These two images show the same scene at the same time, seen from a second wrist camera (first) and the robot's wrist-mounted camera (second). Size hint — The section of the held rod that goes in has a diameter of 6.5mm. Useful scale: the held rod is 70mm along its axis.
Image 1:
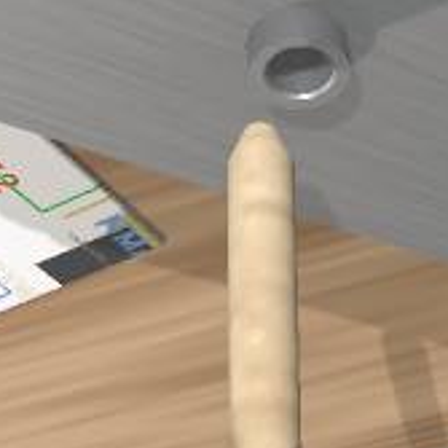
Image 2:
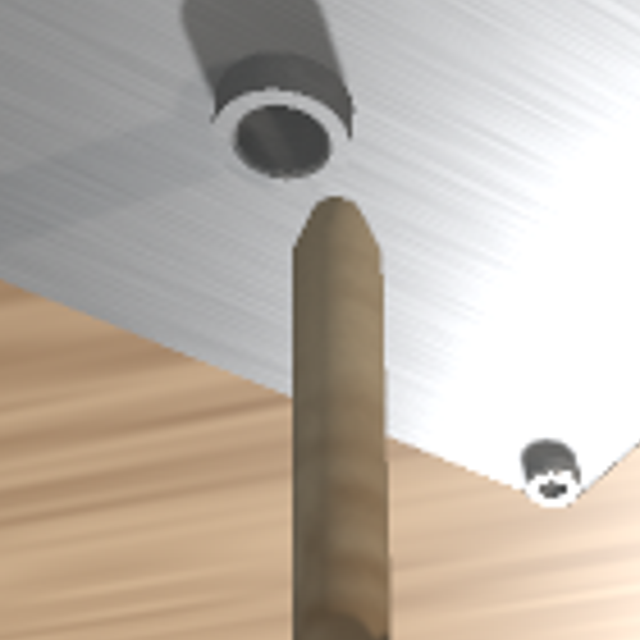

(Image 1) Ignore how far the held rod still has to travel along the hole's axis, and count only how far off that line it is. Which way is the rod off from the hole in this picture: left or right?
left
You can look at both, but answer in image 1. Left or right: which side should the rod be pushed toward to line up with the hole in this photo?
right
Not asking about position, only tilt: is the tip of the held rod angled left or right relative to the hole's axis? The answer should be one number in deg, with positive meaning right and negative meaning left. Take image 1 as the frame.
4
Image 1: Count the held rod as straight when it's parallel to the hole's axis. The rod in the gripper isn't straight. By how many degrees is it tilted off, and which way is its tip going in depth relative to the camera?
2°, tip away from the camera
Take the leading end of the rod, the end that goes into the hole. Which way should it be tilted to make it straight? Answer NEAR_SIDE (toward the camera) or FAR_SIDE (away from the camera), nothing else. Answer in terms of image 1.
NEAR_SIDE
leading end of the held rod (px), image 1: [261, 135]
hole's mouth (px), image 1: [299, 73]
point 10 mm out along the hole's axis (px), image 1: [308, 155]
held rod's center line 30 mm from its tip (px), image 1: [264, 395]
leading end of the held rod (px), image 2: [336, 213]
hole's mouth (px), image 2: [281, 143]
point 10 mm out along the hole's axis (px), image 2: [272, 249]
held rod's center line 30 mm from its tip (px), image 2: [341, 572]
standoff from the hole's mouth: 6.9 mm
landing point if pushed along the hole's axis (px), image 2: [341, 141]
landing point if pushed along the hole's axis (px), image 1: [255, 79]
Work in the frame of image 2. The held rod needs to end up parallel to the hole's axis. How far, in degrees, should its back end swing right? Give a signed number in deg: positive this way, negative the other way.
-4
